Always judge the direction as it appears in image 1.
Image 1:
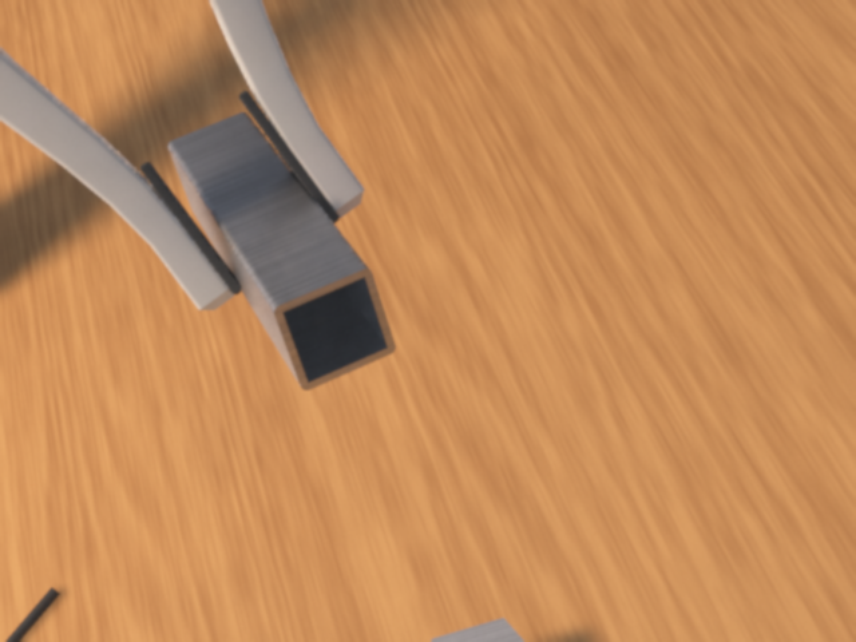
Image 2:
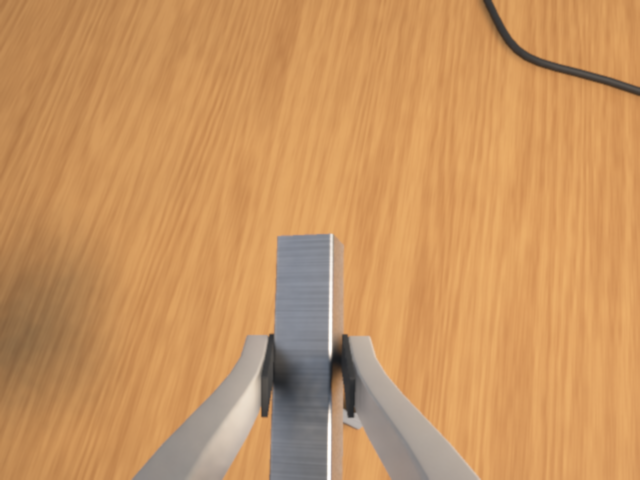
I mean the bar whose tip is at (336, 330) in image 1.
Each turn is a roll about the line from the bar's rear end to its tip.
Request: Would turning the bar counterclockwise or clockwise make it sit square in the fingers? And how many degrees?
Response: Counterclockwise, 15 degrees
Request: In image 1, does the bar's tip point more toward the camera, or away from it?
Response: Toward
